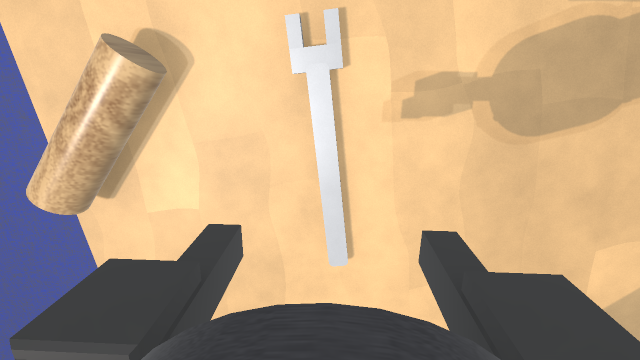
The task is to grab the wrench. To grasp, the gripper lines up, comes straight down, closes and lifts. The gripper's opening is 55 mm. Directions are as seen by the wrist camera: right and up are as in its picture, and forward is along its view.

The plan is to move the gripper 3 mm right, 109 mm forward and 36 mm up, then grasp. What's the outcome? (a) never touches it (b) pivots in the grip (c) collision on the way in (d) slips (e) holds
a

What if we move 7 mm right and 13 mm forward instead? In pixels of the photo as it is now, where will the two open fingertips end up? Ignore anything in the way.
[272, 232] and [428, 237]

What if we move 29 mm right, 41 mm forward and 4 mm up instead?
[329, 212] and [455, 216]

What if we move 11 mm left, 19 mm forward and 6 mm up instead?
[226, 212] and [373, 216]

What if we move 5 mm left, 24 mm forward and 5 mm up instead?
[245, 214] and [385, 218]

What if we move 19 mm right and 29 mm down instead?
[303, 329] and [480, 337]

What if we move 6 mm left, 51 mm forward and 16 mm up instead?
[257, 184] and [372, 187]

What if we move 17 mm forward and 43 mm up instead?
[254, 114] and [404, 116]

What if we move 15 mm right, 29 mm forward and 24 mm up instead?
[297, 166] and [433, 170]
